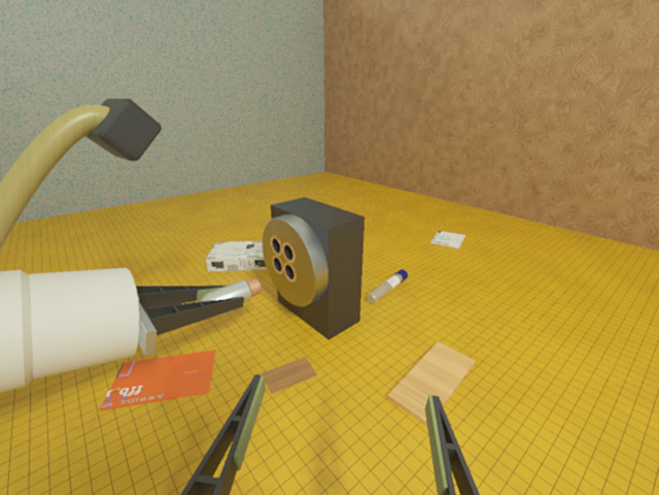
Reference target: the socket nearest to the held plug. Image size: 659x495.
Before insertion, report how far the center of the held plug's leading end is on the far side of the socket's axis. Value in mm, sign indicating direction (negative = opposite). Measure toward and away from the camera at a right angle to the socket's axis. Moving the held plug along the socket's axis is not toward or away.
-4.0

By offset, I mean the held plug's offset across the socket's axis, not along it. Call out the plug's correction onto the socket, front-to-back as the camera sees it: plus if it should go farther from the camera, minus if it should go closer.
+4.0 mm
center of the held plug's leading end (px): (259,285)
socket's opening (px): (289,272)
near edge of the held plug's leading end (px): (261,284)
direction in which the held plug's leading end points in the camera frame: [0.75, -0.27, 0.61]
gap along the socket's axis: 38.1 mm
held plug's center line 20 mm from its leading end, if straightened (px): (239,292)
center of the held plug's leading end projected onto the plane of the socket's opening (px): (291,272)
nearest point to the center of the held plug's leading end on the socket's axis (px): (257,284)
